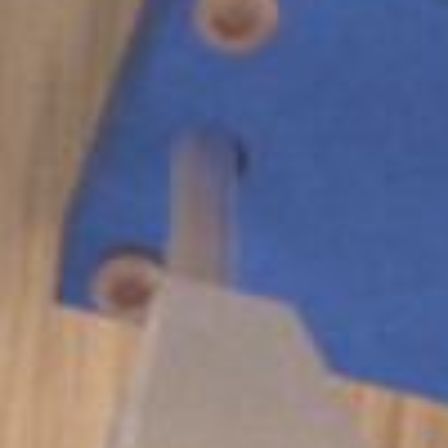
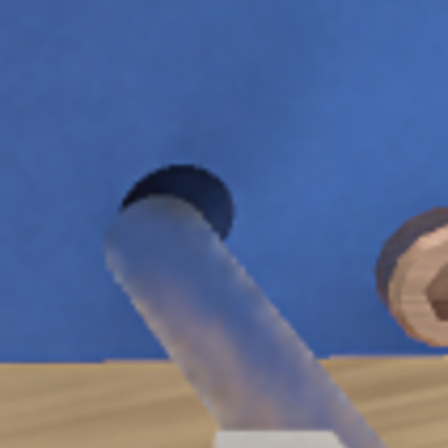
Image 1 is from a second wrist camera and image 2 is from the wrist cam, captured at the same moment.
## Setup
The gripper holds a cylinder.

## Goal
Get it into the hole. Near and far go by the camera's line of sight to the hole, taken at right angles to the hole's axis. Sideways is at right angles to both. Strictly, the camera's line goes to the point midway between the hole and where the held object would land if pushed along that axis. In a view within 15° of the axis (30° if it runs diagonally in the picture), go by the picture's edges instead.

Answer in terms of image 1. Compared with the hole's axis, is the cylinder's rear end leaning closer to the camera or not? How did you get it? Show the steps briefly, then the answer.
If it were straight, the cylinder would be seen about 38° from end-on
It's seen about 42° from end-on
Its rear end leans 42 - 38 = 4° farther from the camera, so its tip points closer to the camera
Answer: no

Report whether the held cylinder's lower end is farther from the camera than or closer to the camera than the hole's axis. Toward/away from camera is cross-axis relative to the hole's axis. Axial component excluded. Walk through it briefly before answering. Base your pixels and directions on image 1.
Image 1: tip at (203, 148), hole at (213, 159)
Image 2: tip at (155, 242), hole at (176, 217)
Let g be the gap along the axis, d the offset away from image 1's camera, and s the offset to the right in image 1
s ≈ -0.8 mm
In image 1 it looks -0.9 mm out along the axis: 0.62 g + 0.79 d = -0.9
In image 2 it looks -1.6 mm across the axis (right is positive): 0.97 d + 0.26 s = -1.6
Solving: g = 0.4 mm, d = -1.4 mm
Answer: closer
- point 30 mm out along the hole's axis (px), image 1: (215, 441)
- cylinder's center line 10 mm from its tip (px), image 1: (201, 236)
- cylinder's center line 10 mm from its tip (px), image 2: (241, 358)
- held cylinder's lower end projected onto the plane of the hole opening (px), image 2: (152, 239)
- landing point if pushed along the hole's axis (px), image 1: (203, 145)
